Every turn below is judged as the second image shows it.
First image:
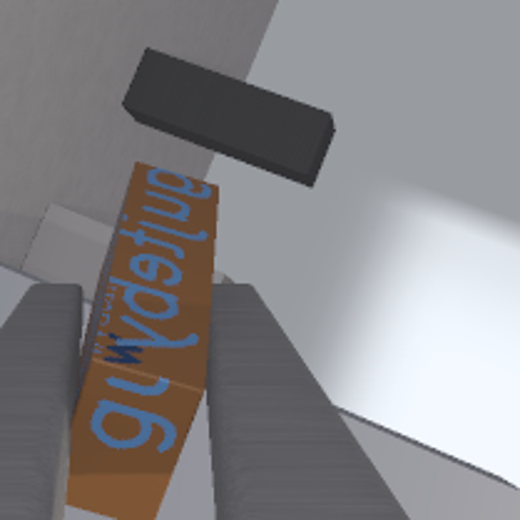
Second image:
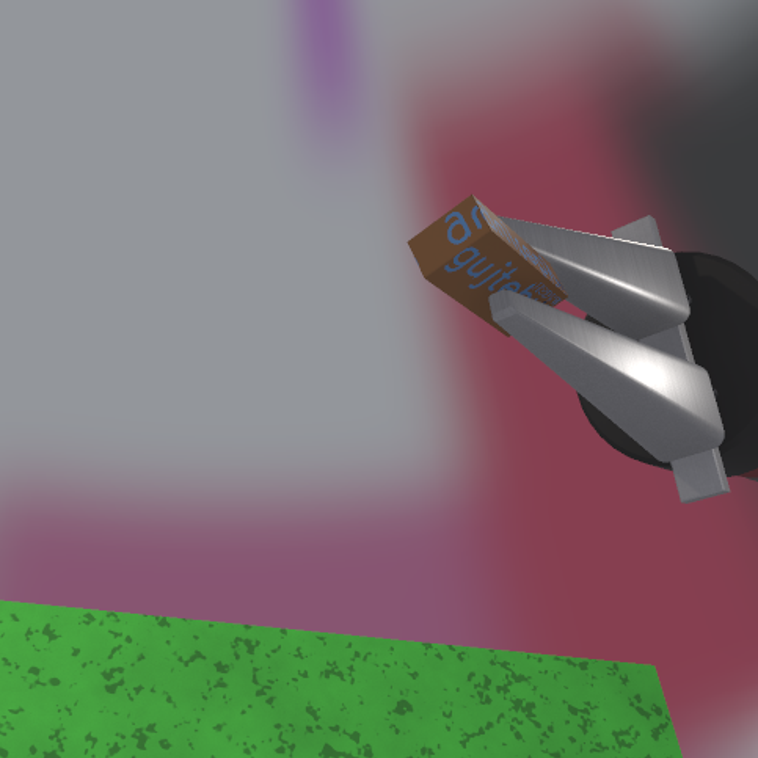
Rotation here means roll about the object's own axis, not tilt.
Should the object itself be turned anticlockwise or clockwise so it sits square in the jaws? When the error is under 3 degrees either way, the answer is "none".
clockwise
